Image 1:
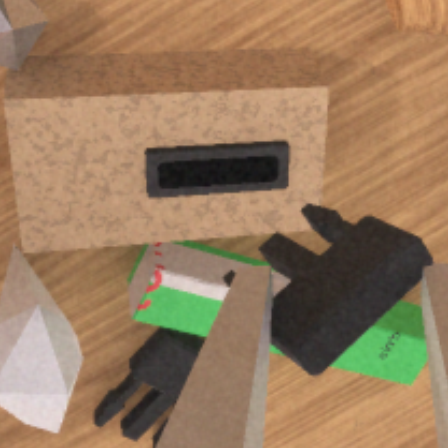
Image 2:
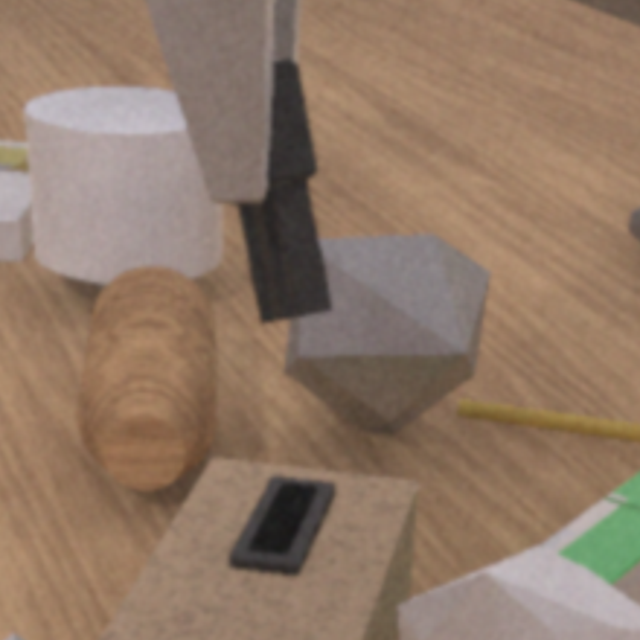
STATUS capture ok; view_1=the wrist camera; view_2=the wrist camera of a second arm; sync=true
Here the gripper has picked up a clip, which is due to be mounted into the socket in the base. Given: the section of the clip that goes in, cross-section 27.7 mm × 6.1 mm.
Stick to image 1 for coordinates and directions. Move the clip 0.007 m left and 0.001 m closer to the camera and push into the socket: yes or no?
No. Tilt the clip's back end 19 degrees left and 13 degrees farther from the camera, pivoting on its leading end. Turn it 31 degrees clockwise, as seen from its back end. Then make that move, and guide it straight in.

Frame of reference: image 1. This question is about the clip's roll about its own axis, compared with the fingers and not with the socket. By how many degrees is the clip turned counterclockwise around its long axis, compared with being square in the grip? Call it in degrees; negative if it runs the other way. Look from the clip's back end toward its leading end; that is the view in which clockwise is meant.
+32

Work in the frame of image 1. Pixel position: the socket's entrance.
(219, 172)

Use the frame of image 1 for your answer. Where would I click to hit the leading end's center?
(273, 249)

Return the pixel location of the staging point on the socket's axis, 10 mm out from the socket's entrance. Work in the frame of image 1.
(225, 193)

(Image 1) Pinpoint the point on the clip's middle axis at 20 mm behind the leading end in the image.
(317, 276)

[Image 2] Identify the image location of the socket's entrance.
(284, 517)

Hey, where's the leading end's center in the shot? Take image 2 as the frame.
(295, 317)

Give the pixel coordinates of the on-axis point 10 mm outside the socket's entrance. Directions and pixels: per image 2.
(285, 466)

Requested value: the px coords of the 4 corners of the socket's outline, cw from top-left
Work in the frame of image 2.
(281, 481), (320, 485), (287, 556), (245, 550)

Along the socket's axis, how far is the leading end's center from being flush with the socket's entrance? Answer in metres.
0.035 m

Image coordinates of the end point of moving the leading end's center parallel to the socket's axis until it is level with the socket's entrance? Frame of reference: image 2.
(291, 500)

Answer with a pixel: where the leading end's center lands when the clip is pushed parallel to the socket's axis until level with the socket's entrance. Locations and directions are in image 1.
(247, 169)
